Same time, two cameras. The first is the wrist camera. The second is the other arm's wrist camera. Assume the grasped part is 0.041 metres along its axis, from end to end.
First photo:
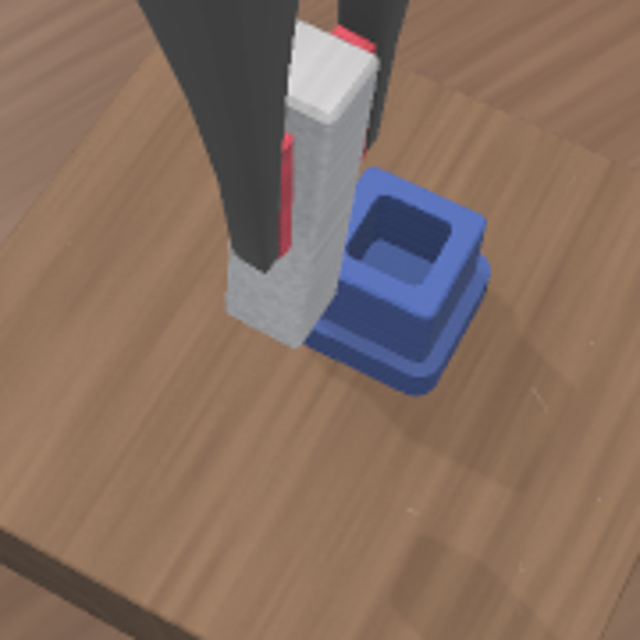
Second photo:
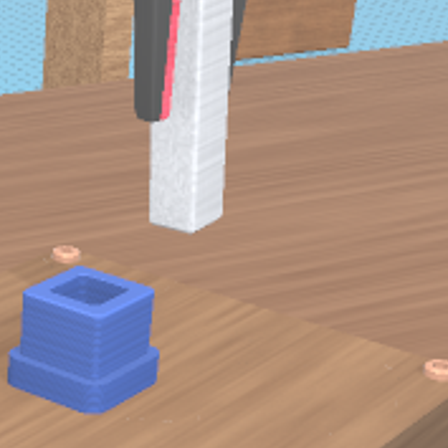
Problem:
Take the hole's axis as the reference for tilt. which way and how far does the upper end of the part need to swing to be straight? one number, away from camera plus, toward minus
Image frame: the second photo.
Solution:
+2°

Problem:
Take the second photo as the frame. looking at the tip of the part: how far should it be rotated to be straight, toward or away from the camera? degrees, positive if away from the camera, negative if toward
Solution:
-2°

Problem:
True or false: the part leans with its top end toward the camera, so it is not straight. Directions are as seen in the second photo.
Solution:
True

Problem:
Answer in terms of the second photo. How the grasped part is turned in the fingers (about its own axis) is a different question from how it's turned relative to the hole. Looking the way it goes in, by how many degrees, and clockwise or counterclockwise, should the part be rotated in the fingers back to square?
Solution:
It should be rotated 5° clockwise back to square.

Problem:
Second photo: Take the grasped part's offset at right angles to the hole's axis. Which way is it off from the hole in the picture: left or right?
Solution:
Right

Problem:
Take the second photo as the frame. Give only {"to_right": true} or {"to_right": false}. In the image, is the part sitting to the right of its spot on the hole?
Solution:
{"to_right": true}

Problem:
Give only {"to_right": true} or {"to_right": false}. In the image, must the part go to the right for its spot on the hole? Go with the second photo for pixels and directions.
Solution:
{"to_right": false}

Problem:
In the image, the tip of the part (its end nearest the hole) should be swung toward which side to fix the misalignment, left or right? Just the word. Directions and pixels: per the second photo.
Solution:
left

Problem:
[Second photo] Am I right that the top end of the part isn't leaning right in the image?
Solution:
Yes

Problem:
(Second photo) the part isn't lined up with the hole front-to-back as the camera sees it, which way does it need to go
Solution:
forward, toward the camera
